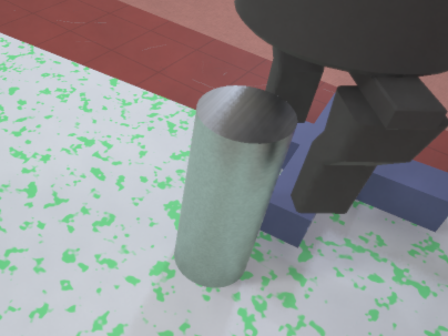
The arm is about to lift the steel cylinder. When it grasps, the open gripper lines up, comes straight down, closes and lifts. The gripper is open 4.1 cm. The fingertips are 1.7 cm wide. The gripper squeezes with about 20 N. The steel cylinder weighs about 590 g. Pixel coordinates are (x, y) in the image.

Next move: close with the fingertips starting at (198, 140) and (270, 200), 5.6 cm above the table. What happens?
It's held firmly, and lifts cleanly.
